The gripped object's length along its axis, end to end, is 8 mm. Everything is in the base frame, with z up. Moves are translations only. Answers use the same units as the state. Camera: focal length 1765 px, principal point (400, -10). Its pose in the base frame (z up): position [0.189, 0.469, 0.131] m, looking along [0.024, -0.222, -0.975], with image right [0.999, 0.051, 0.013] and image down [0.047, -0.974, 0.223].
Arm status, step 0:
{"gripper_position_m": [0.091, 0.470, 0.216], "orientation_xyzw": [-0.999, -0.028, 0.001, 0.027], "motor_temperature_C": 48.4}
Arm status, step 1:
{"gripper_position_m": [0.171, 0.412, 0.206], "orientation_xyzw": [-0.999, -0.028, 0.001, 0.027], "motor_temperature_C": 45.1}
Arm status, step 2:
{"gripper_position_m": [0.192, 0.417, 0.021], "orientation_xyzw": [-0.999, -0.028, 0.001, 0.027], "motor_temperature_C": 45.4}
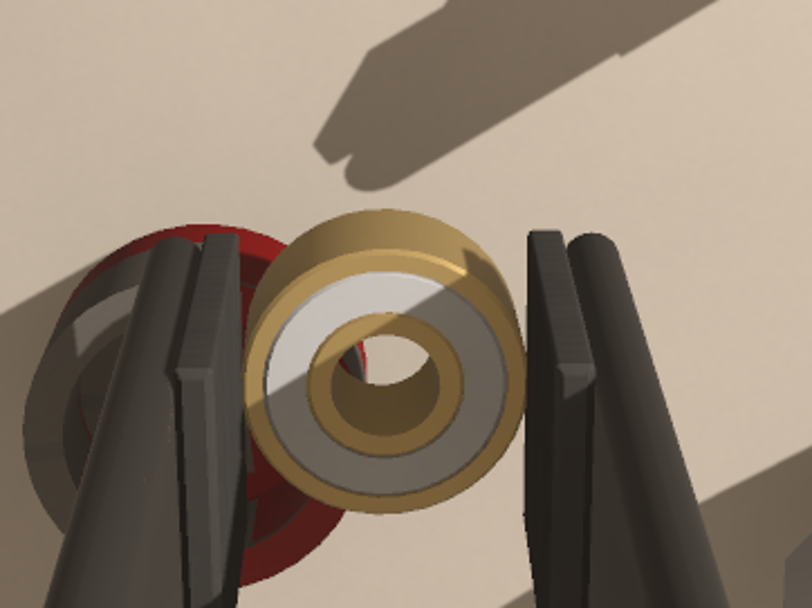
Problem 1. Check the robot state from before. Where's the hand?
[0.192, 0.417, 0.021]
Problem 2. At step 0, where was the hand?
[0.091, 0.470, 0.216]
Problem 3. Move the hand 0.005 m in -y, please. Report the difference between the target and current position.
[0.000, -0.005, 0.000]
